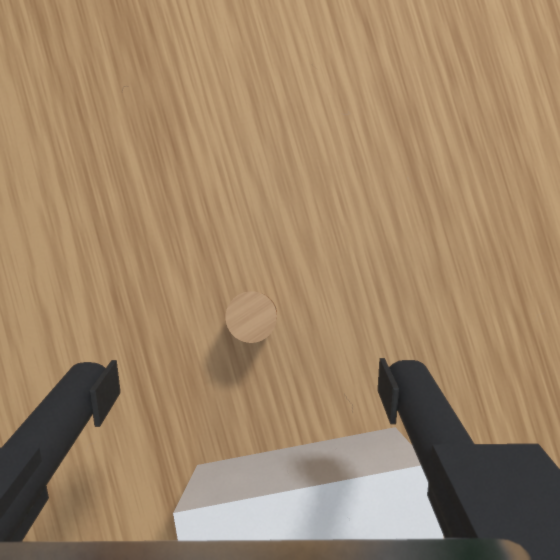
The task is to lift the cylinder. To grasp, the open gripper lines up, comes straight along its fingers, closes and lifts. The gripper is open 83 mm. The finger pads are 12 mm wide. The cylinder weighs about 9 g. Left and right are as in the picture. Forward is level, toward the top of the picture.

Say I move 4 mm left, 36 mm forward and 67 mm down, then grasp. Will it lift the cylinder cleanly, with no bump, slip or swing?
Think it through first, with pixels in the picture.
Open fingertips: (160, 274) and (339, 273)
Their height above the table: 24 mm
Way in: clear.
The fingers overlap it by 18 mm from their tips.
They meet a corner or a slope.
That's too steep for friction to hold.
Answer: No

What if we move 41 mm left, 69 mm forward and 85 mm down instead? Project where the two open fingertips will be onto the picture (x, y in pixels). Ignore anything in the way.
(97, 211) and (260, 210)

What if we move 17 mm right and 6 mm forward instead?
(173, 358) and (431, 356)

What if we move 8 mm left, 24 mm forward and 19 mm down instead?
(116, 299) and (344, 297)
